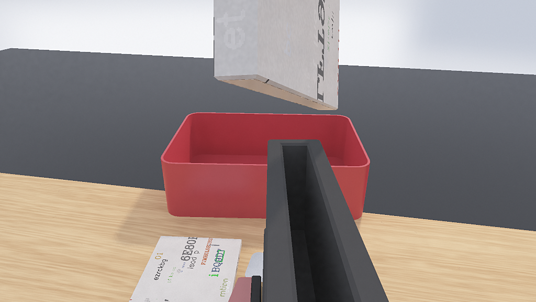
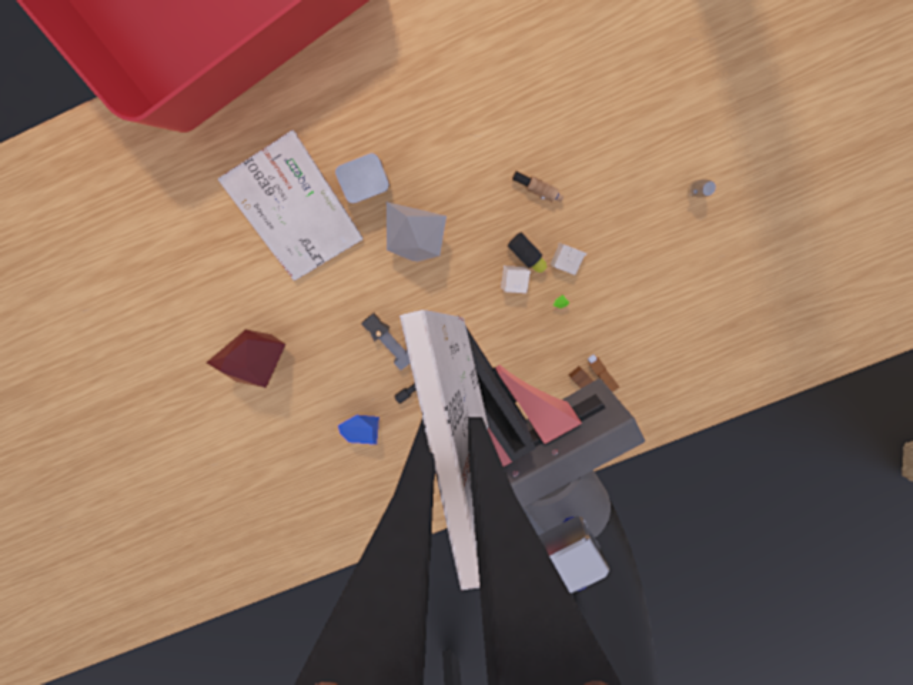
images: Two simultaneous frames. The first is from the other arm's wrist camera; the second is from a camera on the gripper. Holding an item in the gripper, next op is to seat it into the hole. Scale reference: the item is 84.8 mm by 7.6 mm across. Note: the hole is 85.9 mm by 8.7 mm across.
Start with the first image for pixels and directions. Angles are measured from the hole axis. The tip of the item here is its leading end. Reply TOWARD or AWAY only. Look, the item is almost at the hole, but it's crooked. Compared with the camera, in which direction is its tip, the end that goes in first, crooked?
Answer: TOWARD

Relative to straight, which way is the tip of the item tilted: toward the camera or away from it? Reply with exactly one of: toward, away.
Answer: toward

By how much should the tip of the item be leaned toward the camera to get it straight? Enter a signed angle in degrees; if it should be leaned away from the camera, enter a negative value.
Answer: -16°

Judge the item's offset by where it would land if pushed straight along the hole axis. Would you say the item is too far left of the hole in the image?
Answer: Yes

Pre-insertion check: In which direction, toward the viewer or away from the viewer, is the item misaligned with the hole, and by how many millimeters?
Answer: Away from the viewer, 18.6 mm

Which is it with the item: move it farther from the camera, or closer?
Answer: Move it closer to the camera, 18.6 mm.
